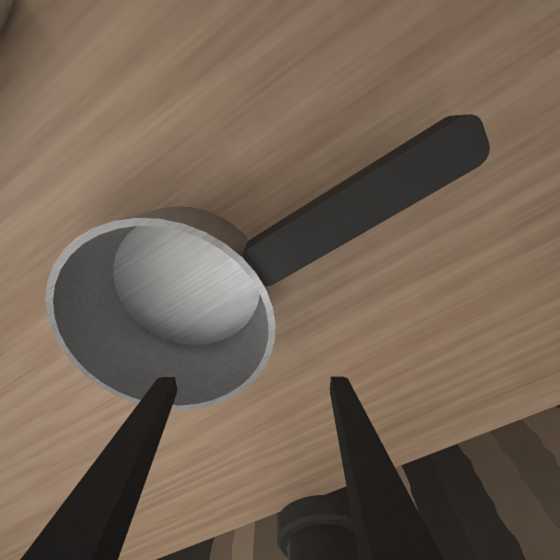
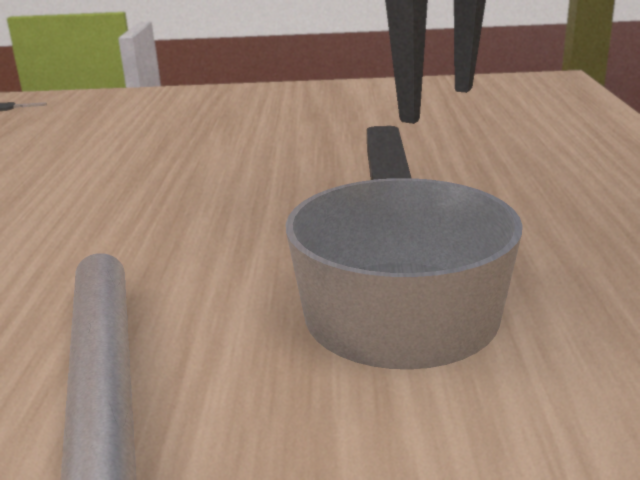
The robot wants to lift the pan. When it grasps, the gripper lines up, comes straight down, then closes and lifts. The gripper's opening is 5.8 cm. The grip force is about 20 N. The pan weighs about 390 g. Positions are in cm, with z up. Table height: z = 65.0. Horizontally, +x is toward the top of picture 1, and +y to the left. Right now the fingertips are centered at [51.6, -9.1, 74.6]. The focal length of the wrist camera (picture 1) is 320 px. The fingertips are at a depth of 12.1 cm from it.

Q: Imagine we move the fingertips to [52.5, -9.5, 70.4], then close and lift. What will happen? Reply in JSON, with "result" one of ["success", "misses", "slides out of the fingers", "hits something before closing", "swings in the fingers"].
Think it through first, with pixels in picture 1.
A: Open fingertips: [207, 306] and [327, 306]
Their height above the table: 5.4 cm
Way in: clear.
Between the pads: nothing. They close 0.2 cm short of it.
Answer: {"result": "misses"}
